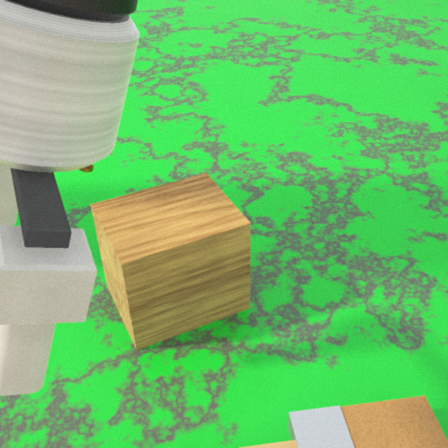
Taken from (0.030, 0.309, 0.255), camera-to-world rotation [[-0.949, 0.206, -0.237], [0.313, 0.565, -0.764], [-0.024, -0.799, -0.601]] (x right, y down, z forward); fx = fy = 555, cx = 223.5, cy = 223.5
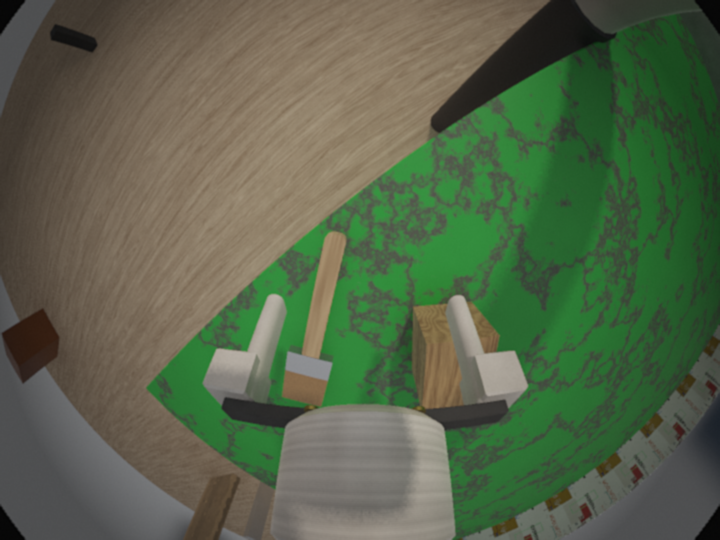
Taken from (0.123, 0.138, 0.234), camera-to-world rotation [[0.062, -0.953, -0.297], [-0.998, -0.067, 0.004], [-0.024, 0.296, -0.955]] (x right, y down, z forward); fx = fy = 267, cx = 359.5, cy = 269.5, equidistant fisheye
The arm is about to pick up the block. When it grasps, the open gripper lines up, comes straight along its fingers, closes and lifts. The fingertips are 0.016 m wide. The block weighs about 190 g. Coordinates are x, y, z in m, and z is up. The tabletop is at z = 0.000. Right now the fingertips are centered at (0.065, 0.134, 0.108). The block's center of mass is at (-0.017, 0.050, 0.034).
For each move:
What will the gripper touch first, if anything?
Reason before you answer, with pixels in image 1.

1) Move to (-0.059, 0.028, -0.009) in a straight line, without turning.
Path of the gripper's tip: (4, 290) to (227, 271)
Height above the table: 0.108 m to -0.009 m
After 0.066 m, a finger hits the block at (104, 228).
Answer: The block
